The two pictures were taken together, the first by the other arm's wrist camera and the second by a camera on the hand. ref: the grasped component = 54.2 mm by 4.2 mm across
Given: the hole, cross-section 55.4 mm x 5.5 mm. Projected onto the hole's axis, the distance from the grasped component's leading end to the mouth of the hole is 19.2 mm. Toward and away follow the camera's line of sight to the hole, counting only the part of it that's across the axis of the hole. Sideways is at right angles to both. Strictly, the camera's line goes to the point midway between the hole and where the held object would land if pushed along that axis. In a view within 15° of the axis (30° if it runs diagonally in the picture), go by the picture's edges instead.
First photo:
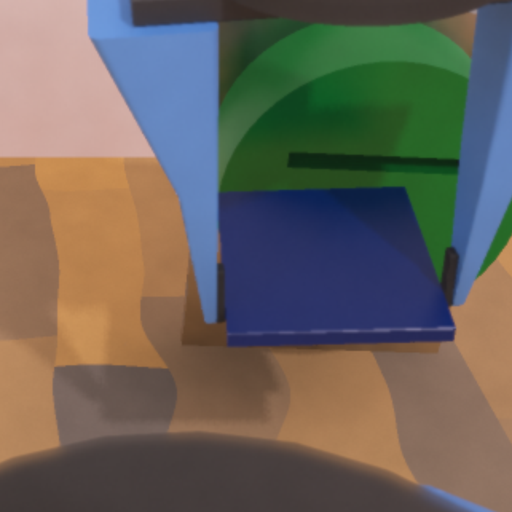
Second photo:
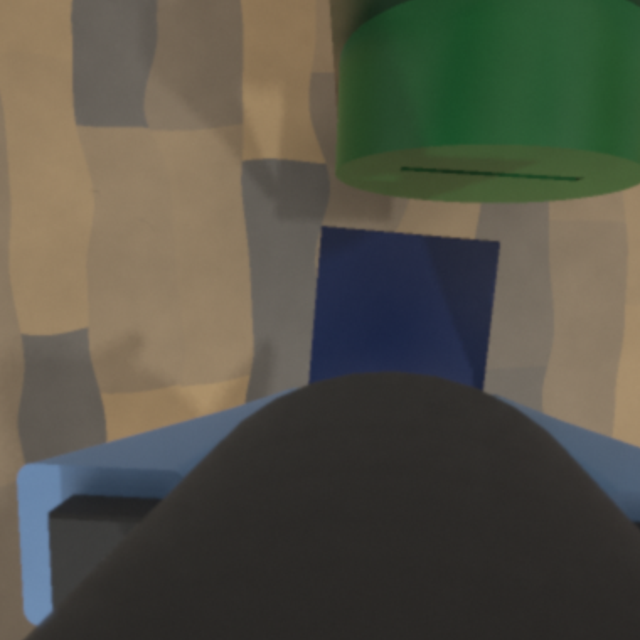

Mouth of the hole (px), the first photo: (377, 163)
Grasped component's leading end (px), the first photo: (310, 195)
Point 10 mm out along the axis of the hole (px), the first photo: (384, 180)
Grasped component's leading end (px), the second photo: (409, 233)
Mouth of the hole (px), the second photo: (491, 174)
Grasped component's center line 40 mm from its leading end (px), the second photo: (397, 362)
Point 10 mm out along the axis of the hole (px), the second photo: (489, 207)
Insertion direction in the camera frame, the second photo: [0.05, -1.00, -0.09]
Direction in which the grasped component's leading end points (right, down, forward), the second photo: [0.09, -0.99, -0.08]
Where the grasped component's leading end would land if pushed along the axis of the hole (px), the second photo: (413, 169)
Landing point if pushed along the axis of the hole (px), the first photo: (300, 162)
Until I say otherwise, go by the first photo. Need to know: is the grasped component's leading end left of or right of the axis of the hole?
Left
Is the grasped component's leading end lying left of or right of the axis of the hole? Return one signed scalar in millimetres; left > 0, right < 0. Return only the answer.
21.6
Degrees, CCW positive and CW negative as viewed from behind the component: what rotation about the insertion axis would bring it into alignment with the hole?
-6°
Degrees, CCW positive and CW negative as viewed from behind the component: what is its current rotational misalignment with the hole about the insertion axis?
6°
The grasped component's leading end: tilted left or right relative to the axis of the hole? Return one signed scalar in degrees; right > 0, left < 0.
2
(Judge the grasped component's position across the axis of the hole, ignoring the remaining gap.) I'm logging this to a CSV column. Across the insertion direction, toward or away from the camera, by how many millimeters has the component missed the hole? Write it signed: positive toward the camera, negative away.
9.9
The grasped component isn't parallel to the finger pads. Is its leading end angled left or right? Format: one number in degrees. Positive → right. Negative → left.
4
